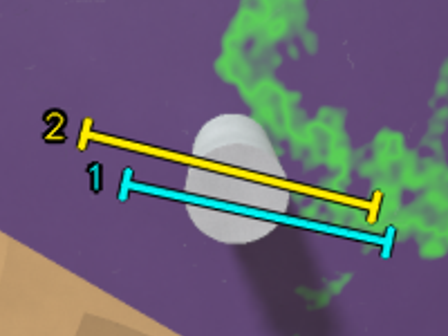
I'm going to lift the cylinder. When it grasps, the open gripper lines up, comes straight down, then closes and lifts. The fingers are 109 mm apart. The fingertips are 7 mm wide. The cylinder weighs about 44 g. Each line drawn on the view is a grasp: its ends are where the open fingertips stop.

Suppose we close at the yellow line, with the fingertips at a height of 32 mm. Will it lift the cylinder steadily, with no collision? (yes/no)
yes
